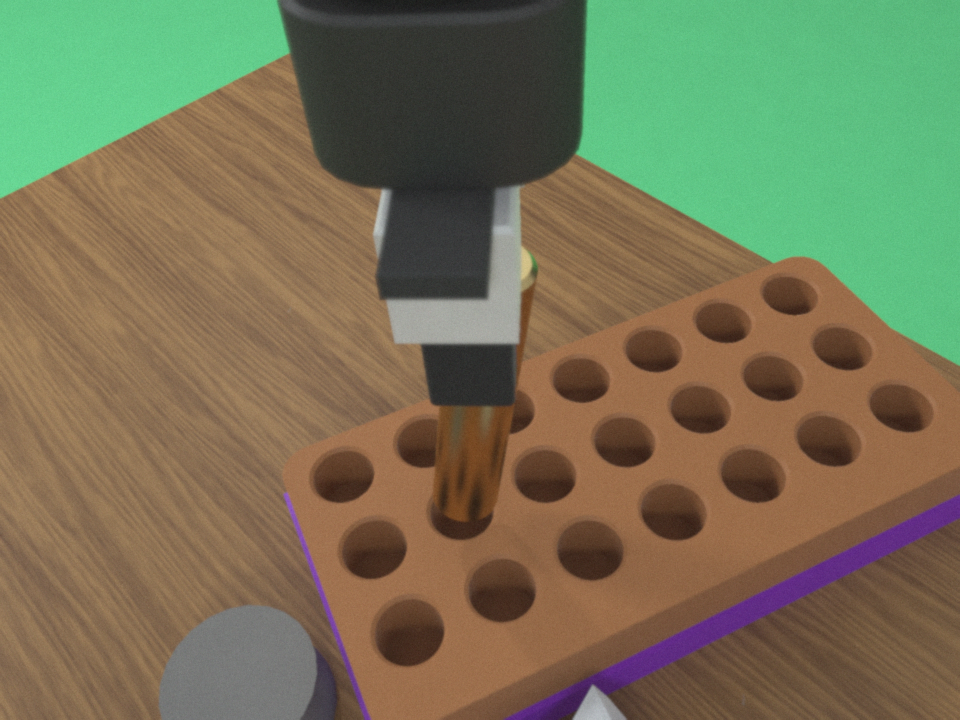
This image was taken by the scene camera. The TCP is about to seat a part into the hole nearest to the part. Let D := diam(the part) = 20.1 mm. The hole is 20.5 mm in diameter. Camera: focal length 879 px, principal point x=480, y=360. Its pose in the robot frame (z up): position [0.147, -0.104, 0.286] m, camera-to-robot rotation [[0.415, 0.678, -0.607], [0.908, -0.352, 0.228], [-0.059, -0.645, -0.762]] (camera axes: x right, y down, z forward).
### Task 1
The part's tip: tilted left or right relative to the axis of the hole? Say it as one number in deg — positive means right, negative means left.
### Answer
-8

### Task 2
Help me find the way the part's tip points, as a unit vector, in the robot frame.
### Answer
[-0.03, -0.14, -0.99]

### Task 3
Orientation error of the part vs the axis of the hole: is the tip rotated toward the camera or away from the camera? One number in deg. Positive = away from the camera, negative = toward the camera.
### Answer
-1

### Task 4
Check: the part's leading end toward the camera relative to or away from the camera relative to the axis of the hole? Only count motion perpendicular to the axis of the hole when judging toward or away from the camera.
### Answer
Toward

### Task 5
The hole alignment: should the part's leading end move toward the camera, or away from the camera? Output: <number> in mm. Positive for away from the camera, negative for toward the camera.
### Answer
2.8

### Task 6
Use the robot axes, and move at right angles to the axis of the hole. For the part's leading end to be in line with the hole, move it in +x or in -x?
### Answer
-x

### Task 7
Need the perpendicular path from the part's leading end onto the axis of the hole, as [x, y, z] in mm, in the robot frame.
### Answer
[-3.1, -0.7, 0.0]
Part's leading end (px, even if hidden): x=465, y=496
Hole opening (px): x=461, y=509
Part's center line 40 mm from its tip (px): x=475, y=415
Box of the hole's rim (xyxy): [429, 482, 493, 538]
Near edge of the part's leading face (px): x=468, y=519
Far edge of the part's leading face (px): x=461, y=473
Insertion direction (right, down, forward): [0.06, 0.65, 0.76]
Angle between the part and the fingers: 8°
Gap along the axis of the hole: 12.0 mm
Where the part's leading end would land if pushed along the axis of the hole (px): x=467, y=516
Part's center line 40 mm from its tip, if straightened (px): x=454, y=419
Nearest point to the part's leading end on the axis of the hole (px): x=458, y=489
